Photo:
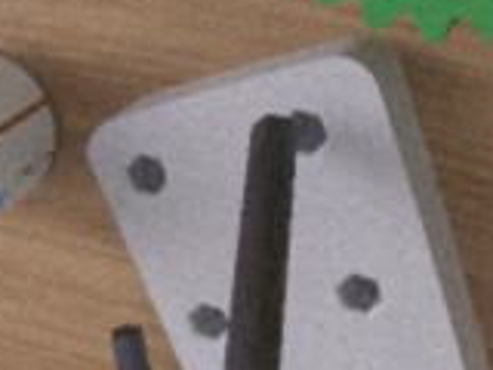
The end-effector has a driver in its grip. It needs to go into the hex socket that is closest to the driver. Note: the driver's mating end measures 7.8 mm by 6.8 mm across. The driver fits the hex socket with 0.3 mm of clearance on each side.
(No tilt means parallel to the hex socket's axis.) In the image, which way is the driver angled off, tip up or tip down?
Tip up
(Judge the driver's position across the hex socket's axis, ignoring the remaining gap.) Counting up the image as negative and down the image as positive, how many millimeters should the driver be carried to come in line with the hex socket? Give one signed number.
+2.6 mm
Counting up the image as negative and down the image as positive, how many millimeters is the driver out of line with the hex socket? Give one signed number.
-2.6 mm
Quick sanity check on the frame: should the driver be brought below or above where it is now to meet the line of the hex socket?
Below
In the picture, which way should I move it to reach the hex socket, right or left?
right
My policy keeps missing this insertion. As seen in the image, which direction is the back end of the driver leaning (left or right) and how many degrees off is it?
Right, 13 degrees
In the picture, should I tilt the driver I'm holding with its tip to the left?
No
